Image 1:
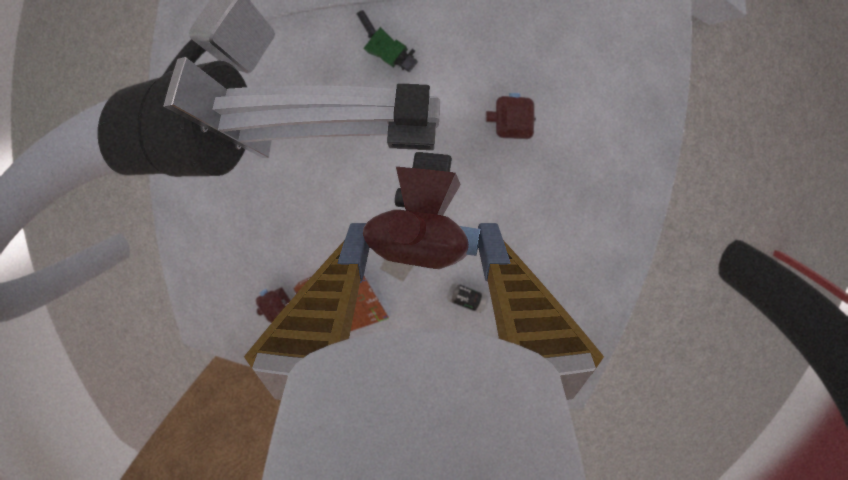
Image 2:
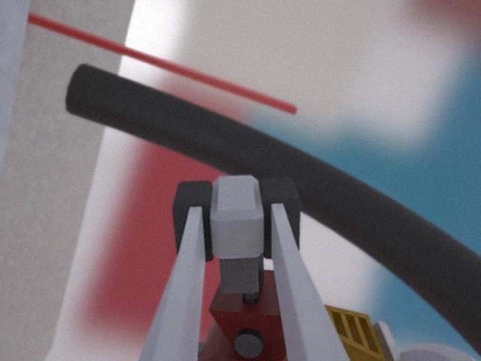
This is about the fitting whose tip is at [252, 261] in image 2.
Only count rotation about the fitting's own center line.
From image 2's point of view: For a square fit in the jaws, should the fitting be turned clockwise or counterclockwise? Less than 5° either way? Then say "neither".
Counterclockwise
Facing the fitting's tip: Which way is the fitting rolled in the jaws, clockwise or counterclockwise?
Clockwise
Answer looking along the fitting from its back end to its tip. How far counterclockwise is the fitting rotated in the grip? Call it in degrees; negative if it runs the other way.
12
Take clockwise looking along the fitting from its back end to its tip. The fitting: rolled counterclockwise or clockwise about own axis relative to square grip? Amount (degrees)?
Counterclockwise, 12°
